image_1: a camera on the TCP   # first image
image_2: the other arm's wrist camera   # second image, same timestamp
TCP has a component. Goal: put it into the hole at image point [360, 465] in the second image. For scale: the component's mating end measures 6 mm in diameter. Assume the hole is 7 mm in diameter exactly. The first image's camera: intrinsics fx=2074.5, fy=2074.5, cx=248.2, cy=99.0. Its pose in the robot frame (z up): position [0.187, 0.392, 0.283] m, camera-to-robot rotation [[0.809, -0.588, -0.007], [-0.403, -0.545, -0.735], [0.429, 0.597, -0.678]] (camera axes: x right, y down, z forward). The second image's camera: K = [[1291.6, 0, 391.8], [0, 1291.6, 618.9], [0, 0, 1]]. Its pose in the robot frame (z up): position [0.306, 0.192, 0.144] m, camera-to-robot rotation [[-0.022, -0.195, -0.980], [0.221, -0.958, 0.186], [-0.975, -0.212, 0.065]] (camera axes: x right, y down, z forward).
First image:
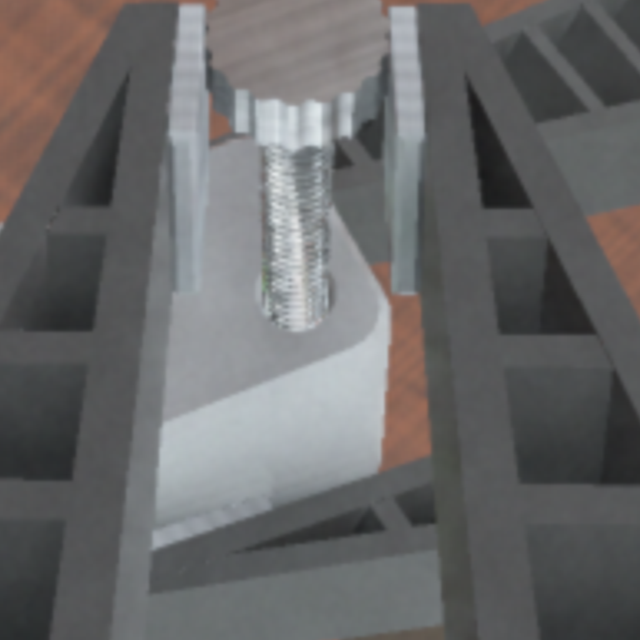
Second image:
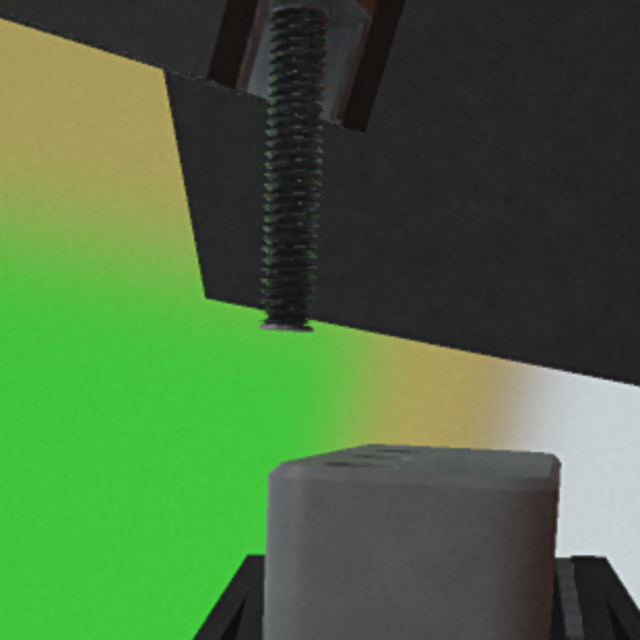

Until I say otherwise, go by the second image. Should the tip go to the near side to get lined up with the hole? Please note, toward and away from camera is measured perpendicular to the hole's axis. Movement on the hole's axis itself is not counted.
Yes
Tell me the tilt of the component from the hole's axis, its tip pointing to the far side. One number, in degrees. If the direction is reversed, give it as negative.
1
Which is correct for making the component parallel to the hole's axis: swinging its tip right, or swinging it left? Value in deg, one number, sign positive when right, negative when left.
1
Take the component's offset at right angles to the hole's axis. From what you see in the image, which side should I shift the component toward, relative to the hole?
The right
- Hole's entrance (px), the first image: (295, 291)
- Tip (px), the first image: (295, 305)
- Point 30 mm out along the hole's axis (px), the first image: (296, 100)
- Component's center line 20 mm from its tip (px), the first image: (296, 169)
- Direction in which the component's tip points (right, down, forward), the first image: [0.01, 0.63, 0.77]
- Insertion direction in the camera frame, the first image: [0.02, 0.62, 0.78]
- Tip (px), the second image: (286, 330)
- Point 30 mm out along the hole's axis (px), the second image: (373, 162)
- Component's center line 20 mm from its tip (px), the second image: (294, 132)
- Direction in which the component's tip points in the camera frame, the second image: [-0.06, 0.98, 0.18]
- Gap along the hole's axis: 13.5 mm
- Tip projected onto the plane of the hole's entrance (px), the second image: (282, 459)
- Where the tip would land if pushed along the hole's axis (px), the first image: (294, 382)
